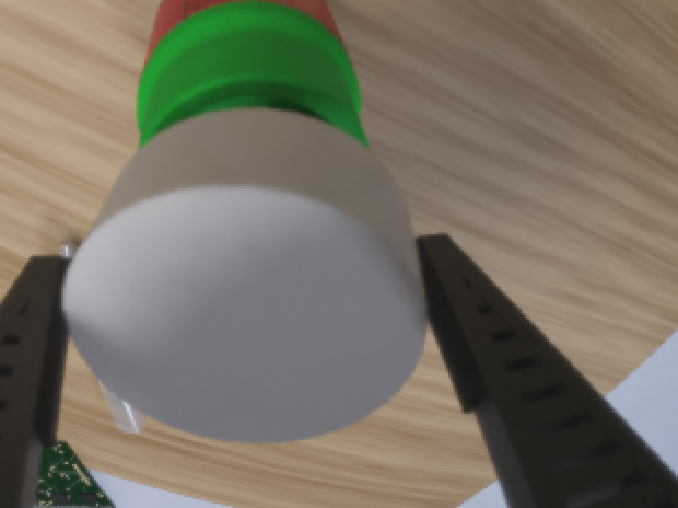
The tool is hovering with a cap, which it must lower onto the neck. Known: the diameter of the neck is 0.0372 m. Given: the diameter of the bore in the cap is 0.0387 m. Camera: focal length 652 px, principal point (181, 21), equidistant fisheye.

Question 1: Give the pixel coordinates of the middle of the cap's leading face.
(256, 245)
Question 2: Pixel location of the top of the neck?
(254, 181)
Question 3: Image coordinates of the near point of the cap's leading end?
(248, 107)
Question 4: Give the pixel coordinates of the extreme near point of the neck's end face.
(246, 80)
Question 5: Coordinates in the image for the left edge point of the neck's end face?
(140, 188)
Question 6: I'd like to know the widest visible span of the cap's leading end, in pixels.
305 px
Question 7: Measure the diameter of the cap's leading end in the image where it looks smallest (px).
241 px
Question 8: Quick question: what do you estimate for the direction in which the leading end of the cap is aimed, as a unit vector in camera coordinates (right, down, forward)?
[0.19, -0.31, 0.93]
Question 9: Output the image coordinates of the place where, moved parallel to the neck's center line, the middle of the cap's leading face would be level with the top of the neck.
(252, 189)
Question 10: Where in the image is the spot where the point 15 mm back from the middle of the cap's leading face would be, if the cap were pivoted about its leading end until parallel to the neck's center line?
(260, 325)
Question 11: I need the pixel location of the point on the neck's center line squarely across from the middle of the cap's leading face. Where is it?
(257, 238)
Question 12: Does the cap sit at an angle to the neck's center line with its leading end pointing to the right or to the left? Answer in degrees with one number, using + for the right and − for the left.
7
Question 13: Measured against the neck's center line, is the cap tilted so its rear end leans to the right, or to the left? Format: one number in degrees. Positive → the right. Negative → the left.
-7
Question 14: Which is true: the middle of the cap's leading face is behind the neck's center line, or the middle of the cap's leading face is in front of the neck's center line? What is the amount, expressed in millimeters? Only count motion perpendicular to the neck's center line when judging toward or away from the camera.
behind, 1.4 mm
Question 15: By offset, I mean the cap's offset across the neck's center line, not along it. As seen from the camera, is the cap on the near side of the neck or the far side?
far
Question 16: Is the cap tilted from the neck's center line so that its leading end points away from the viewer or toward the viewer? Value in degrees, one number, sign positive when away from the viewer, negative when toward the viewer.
5
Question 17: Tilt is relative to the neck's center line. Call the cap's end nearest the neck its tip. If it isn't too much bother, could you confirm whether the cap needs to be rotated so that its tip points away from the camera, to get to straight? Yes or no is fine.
No
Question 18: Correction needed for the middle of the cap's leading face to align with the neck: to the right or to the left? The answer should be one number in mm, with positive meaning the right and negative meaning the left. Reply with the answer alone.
0.3
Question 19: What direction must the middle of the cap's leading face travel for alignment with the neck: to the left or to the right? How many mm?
right, 0.3 mm
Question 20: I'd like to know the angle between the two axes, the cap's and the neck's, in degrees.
9 degrees
